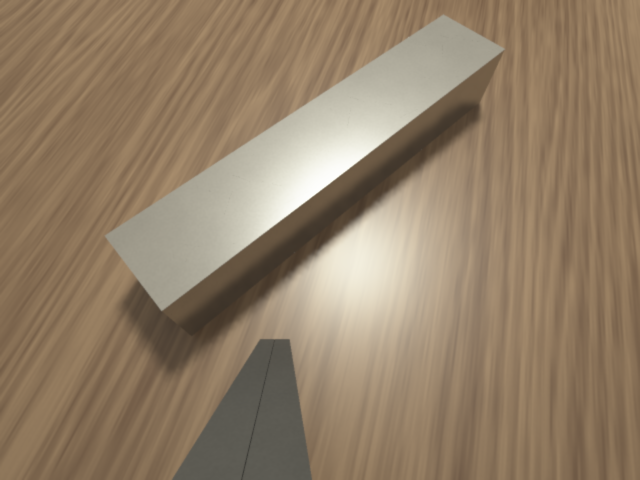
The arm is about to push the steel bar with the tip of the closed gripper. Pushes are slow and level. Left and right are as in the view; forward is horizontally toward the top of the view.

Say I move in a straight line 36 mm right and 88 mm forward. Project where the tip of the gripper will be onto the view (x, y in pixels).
(368, 144)

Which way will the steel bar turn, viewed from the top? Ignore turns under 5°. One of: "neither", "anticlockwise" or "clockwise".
neither
